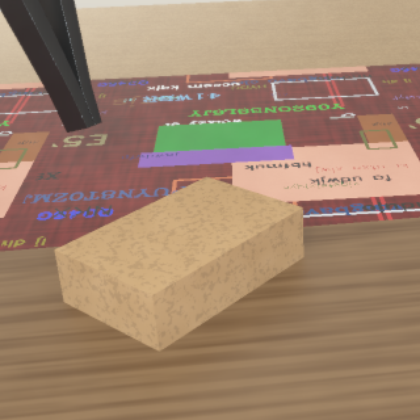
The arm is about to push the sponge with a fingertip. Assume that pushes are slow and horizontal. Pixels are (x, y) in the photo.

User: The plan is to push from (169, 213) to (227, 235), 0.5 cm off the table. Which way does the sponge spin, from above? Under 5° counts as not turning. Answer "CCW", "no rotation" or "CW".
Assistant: CW
